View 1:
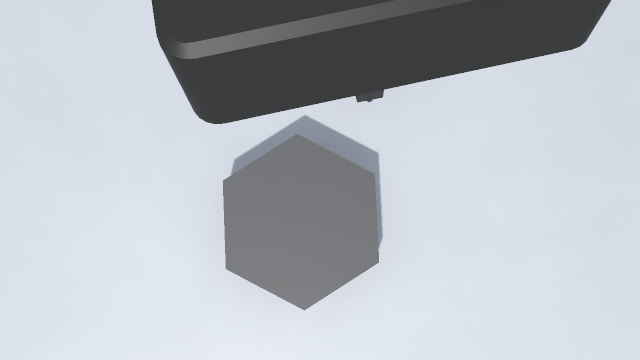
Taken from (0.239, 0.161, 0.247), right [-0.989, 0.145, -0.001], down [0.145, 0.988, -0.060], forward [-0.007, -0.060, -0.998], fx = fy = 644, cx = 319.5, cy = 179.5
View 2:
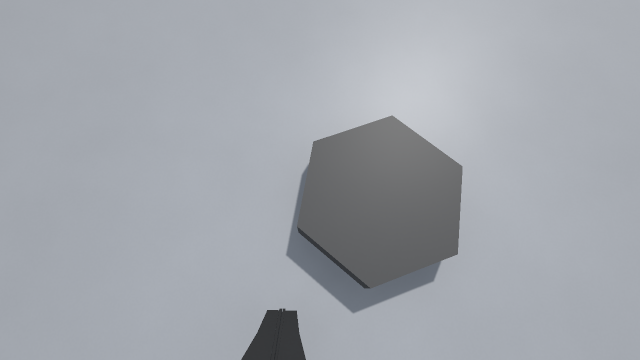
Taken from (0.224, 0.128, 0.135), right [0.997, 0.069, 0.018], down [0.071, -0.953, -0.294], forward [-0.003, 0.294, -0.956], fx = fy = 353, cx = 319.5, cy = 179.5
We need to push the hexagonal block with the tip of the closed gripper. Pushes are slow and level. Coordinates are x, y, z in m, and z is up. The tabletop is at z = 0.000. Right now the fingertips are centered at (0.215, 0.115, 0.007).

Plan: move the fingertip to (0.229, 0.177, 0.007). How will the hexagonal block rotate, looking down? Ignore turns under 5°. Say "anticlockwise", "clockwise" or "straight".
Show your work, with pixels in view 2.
The push goes from (282, 327) to (335, 156).
In view 2, it goes mostly up.
The center of mass is at (378, 200).
The push's line passes left of the center of mass.
Pushing up, left of the center of mass, turns it clockwise.
Answer: clockwise

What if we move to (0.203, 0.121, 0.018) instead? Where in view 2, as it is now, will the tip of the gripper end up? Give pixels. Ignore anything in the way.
(244, 306)
